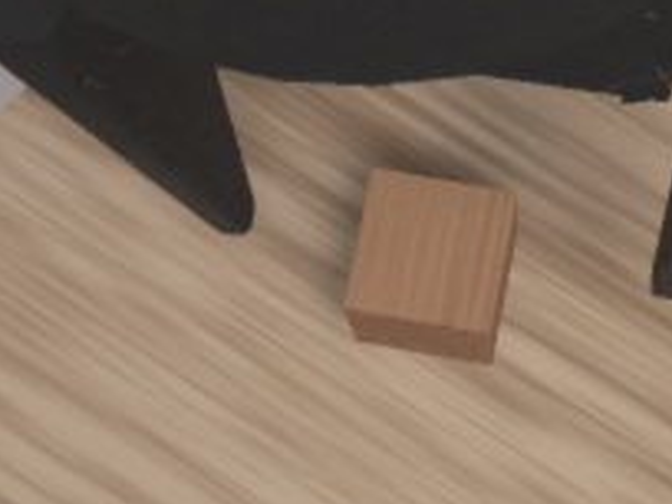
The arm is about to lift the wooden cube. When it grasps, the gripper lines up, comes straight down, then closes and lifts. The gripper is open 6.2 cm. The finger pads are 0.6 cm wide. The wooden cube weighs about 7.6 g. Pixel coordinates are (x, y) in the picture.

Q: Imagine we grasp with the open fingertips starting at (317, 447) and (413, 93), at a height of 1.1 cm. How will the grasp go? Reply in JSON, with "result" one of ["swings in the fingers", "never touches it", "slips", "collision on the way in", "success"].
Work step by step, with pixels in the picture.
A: Way in: clear.
The fingers overlap it by 1.3 cm from their tips.
Width at the pads: 2.2 cm
Once gripped, the pads press on it head-on.
Weight: about 7.6 g
Center of mass: (433, 269), 1.1 cm horizontally from the middle of where it's gripped
The pads can hold that.
Answer: {"result": "success"}
